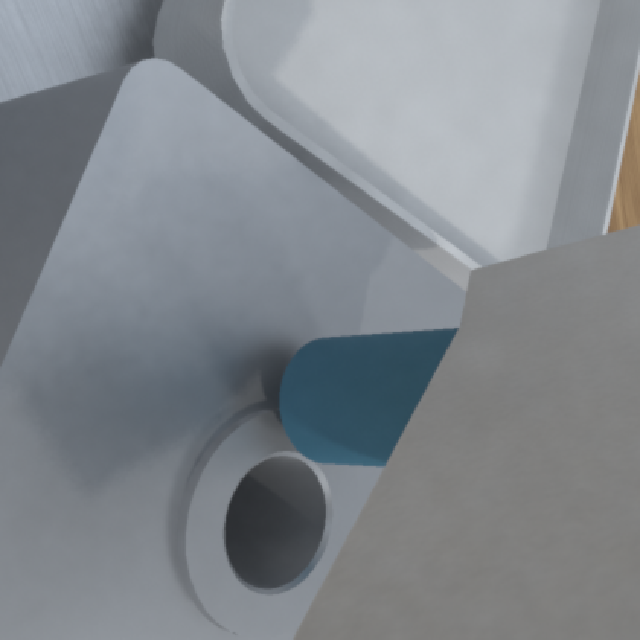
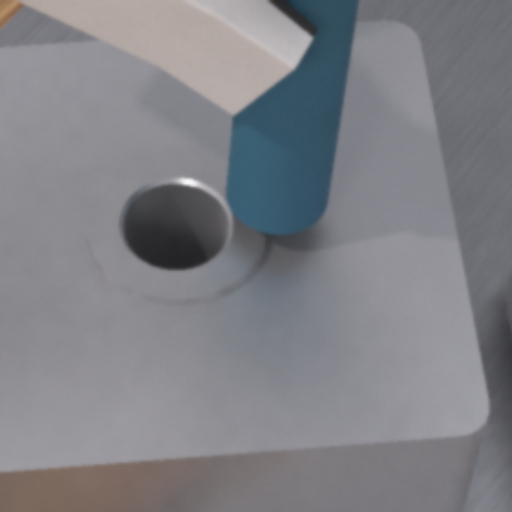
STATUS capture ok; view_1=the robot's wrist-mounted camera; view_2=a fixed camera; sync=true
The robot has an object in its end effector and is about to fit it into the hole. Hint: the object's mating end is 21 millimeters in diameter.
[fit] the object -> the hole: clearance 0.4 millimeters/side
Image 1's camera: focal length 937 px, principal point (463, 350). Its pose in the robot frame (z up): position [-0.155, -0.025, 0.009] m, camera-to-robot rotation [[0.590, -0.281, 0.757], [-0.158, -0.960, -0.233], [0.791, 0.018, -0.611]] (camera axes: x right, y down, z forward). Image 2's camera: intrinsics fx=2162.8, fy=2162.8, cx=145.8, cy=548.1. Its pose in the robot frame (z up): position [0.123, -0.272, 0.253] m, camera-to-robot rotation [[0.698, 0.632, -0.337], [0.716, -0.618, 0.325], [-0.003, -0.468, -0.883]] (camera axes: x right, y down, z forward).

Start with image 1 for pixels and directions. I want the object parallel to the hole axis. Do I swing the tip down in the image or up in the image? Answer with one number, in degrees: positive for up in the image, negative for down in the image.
3
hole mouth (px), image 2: (176, 223)

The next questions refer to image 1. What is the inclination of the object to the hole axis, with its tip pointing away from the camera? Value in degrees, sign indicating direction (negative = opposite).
3

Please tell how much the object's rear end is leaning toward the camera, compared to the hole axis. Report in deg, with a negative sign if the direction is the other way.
3
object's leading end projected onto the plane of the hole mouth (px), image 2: (276, 208)

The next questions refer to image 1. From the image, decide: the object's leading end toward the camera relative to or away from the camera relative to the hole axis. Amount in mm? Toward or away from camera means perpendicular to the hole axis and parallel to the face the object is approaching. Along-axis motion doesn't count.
away, 2 mm

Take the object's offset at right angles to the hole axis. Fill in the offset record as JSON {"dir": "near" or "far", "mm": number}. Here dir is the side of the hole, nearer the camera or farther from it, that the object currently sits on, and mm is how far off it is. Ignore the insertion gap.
{"dir": "far", "mm": 2}
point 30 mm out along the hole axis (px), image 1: (420, 549)
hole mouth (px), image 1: (281, 522)
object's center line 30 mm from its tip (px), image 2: (289, 91)
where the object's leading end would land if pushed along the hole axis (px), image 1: (310, 399)
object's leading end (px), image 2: (277, 194)

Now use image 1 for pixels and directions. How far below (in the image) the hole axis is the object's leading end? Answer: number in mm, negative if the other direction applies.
-21

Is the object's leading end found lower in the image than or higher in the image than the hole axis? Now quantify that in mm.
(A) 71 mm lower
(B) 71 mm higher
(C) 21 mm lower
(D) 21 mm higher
D
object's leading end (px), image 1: (329, 400)
